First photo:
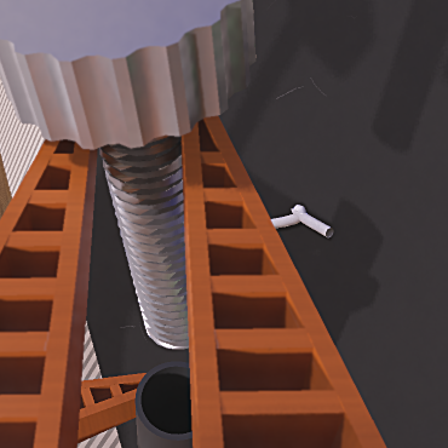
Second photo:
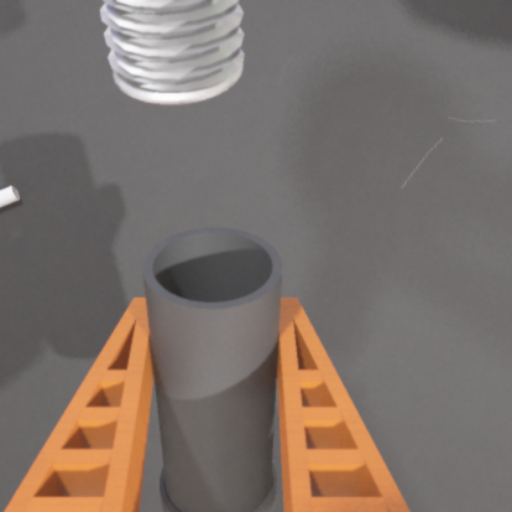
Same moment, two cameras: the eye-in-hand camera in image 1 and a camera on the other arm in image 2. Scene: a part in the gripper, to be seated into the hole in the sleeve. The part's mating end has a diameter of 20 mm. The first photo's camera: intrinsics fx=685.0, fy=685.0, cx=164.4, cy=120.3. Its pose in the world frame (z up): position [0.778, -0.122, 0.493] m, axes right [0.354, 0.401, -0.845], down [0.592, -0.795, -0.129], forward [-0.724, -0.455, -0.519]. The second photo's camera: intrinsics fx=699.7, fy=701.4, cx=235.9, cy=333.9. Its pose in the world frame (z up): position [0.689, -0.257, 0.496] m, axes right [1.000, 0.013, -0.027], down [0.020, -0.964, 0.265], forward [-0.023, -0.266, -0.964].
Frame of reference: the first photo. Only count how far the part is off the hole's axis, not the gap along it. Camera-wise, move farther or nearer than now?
Nearer
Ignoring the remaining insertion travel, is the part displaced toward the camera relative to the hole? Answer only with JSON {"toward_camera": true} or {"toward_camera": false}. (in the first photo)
{"toward_camera": false}
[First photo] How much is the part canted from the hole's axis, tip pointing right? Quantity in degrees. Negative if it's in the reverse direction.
7.2
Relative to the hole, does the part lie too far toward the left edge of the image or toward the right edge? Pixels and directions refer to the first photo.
It lies too far toward the right edge.
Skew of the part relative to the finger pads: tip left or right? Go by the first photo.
right
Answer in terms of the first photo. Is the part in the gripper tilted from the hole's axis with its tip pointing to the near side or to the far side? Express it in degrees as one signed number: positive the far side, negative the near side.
0.7
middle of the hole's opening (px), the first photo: (176, 399)
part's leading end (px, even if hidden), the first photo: (180, 318)
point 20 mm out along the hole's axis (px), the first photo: (177, 361)
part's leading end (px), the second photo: (178, 73)
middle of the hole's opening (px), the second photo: (212, 265)
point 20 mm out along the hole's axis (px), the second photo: (209, 161)
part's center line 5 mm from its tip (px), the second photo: (175, 40)
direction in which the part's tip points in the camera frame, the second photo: [0.04, 0.67, 0.74]
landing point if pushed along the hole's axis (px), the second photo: (188, 256)
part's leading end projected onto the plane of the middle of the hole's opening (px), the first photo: (179, 382)
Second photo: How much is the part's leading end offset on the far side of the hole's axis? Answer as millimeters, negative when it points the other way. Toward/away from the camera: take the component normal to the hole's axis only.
3
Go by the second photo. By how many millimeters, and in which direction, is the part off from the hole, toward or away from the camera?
3 mm away from the camera
